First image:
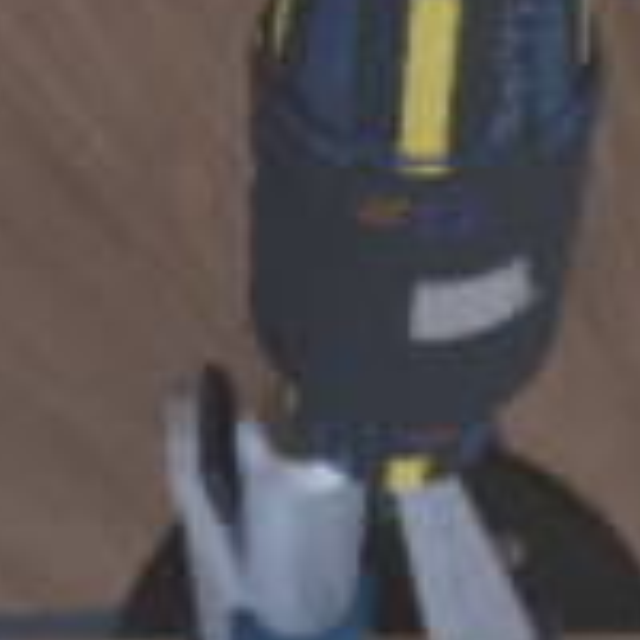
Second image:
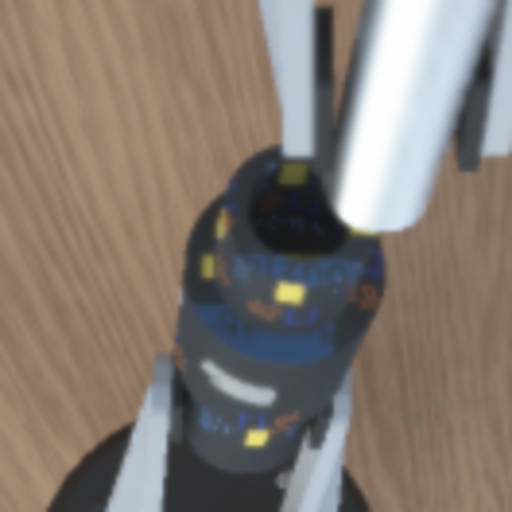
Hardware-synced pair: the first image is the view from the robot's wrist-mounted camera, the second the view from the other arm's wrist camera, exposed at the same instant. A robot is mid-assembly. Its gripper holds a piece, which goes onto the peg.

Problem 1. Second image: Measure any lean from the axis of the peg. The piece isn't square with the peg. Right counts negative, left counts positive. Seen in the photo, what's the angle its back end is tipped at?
2°
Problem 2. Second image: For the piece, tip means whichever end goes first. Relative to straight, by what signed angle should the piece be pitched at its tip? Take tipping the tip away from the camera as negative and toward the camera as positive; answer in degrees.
-9°
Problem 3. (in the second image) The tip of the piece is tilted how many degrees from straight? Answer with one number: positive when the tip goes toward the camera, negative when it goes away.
+9°
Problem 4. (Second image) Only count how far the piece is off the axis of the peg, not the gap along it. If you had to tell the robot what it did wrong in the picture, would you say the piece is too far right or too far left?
I'd say it's too far left.
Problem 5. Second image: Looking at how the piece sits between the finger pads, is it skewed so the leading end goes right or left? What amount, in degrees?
0 degrees
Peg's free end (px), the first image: (304, 419)
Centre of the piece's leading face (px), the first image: (393, 397)
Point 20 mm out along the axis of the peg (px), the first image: (306, 334)
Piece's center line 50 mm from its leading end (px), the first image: (428, 42)
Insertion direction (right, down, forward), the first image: [0.01, 0.51, 0.86]
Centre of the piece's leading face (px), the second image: (301, 211)
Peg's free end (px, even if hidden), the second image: (374, 195)
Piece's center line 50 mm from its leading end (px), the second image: (261, 351)
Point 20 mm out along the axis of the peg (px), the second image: (349, 285)
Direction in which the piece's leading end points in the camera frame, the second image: [0.14, -0.43, -0.89]
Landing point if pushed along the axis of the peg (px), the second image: (306, 187)
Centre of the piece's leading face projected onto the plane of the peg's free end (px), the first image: (391, 416)
